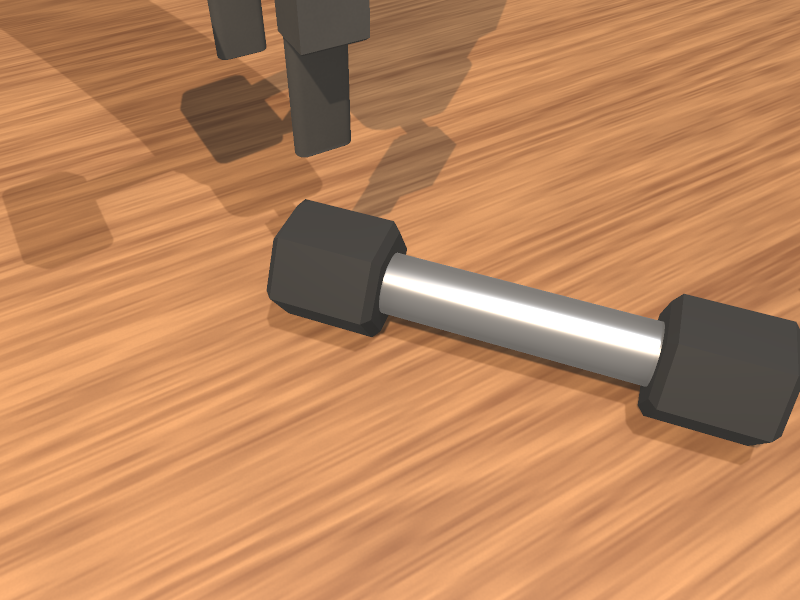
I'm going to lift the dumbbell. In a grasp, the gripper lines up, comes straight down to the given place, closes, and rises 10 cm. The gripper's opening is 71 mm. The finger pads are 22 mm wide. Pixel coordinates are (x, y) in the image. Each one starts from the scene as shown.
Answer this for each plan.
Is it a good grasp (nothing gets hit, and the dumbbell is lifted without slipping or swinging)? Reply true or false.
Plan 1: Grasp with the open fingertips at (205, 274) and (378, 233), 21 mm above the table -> false
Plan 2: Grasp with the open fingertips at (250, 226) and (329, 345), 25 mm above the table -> false
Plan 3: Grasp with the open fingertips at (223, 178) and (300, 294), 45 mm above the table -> false
